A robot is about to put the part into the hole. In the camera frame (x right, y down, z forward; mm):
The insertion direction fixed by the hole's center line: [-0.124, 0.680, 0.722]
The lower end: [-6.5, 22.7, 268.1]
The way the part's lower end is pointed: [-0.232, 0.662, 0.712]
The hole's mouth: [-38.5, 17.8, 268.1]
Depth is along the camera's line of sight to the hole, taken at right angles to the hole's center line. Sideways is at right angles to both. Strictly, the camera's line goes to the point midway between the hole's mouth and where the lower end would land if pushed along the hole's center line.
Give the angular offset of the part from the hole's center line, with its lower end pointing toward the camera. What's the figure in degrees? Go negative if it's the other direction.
0
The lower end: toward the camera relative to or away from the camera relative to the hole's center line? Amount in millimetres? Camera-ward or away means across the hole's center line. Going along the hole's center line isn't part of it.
Toward, 3.0 mm
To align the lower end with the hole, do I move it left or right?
Left
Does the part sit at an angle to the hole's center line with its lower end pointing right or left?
Left
